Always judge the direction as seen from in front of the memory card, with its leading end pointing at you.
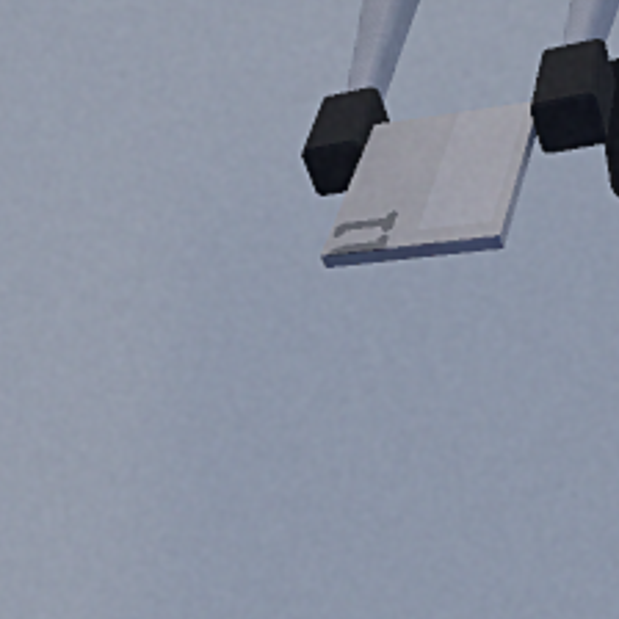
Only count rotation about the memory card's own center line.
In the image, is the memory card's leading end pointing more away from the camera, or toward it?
Toward
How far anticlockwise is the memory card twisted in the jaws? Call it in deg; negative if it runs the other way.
-2
